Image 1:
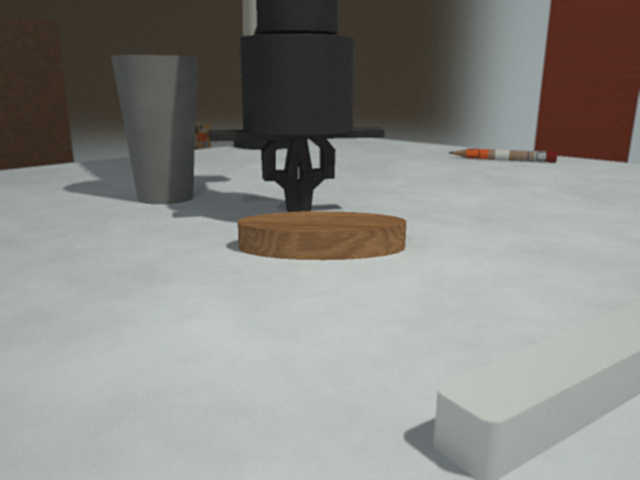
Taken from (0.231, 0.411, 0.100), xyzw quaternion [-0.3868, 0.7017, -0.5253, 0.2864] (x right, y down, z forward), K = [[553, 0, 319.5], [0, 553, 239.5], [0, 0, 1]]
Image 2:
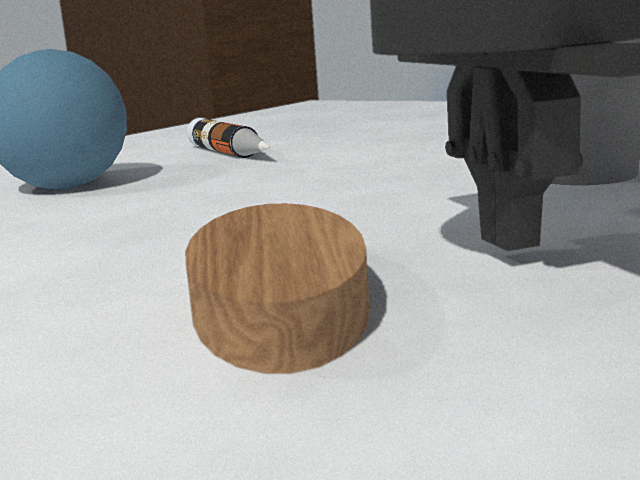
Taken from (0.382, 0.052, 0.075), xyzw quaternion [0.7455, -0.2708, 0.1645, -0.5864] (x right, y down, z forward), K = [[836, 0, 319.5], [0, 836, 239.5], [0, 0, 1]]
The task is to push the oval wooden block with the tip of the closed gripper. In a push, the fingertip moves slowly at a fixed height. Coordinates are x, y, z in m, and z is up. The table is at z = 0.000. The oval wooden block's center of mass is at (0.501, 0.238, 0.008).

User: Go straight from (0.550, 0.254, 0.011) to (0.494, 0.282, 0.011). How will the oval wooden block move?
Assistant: It slides, and turns counterclockwise by about 45° (seen from above).
